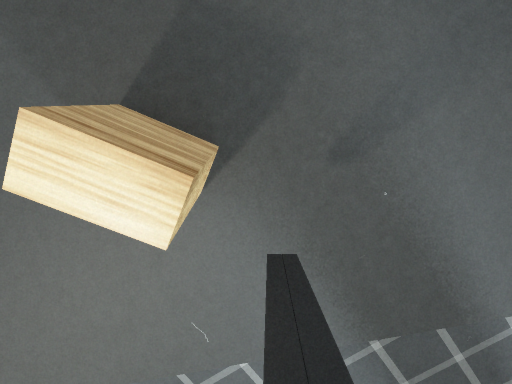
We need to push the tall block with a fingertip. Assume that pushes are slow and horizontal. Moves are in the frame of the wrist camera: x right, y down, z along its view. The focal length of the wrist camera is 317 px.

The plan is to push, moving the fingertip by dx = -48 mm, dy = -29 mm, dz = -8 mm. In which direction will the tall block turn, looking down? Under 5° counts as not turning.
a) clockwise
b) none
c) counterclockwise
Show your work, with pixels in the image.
The push goes from (281, 260) to (156, 188).
In the image, it goes mostly left.
The center of mass is at (137, 162). Projected to the push's height, it's at (123, 169).
The push's line passes through the center of mass.
Pushing left, through the center of mass, slides it with almost no turn.
Answer: b

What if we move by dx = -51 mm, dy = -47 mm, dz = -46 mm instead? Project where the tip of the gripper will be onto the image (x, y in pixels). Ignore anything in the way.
(97, 116)
